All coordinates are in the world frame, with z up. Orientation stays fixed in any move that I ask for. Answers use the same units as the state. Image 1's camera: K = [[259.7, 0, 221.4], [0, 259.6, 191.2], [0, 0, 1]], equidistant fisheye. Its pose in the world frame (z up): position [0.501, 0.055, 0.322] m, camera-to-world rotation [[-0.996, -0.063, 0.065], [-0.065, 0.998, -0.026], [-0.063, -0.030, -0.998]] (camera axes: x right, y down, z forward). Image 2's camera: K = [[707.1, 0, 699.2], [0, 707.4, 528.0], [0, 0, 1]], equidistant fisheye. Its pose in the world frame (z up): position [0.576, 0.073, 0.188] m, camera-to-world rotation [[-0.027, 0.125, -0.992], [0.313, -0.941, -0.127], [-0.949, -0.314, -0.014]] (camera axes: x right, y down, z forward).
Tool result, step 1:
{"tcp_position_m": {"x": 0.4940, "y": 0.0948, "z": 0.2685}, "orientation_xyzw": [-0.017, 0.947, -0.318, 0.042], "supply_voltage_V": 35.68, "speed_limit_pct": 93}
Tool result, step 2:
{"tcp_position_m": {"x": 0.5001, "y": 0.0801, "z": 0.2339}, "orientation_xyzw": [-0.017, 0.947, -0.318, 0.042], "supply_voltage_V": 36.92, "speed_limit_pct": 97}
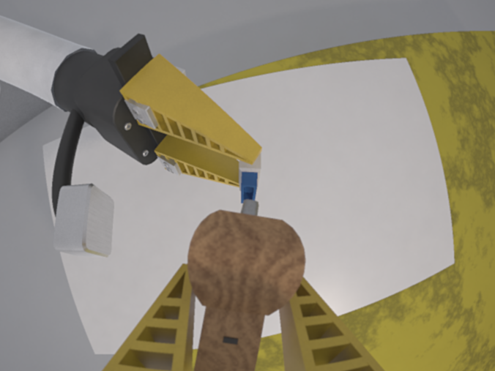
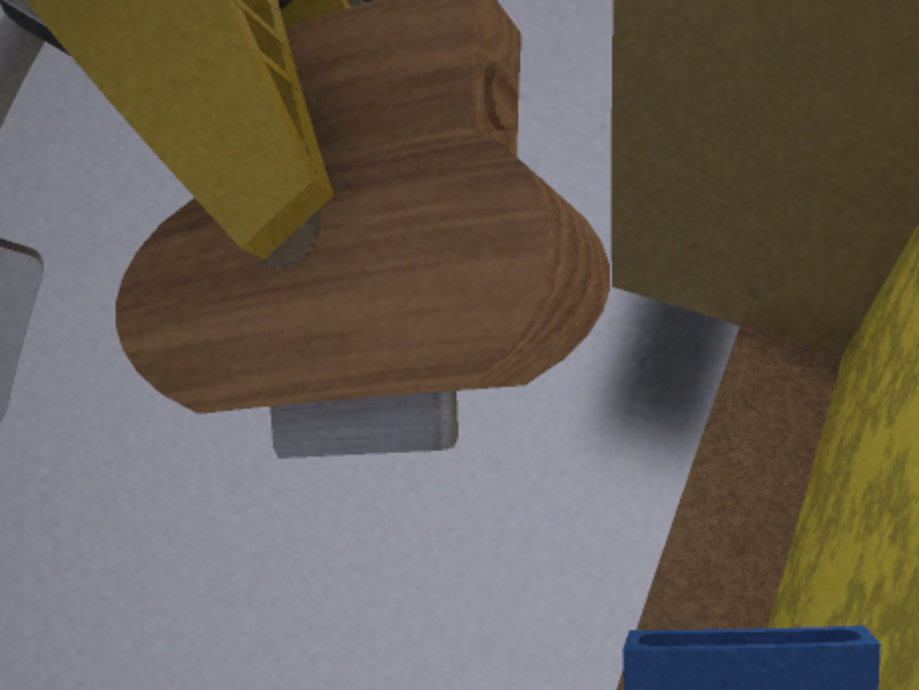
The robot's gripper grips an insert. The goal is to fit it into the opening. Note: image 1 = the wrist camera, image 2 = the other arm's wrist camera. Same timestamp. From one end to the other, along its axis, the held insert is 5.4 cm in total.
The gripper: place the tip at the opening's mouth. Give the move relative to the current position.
{"x": -0.0018, "y": -0.0064, "z": -0.0514}
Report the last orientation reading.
[-0.017, 0.947, -0.318, 0.042]
